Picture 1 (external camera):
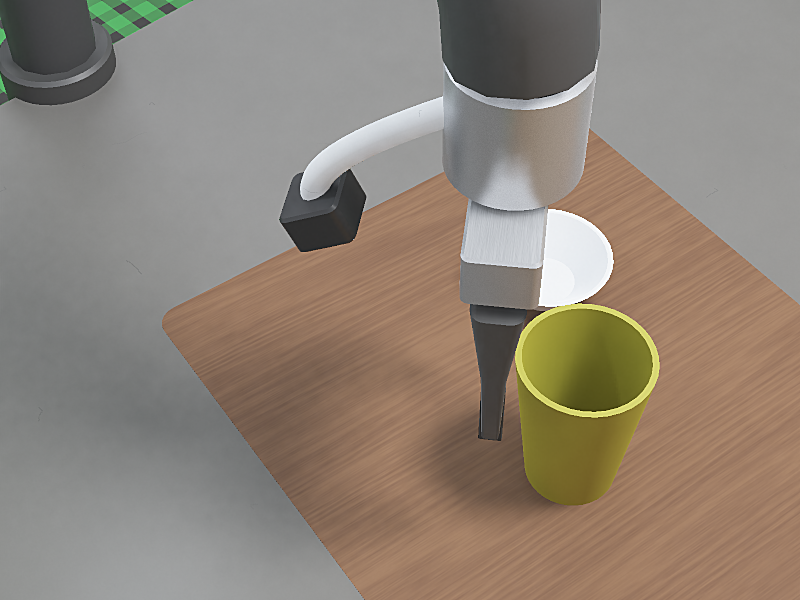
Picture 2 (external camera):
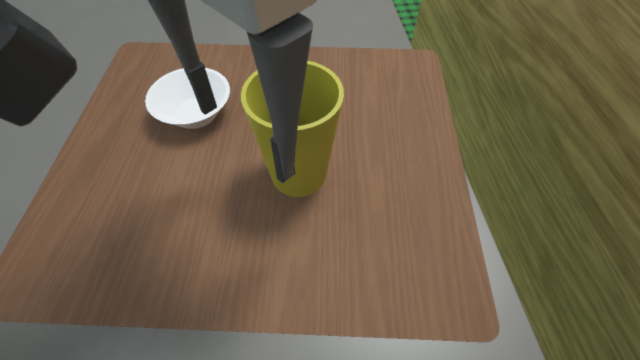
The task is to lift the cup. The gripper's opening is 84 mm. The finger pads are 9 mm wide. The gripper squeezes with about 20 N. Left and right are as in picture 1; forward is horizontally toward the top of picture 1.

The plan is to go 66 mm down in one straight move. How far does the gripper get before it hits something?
All the way
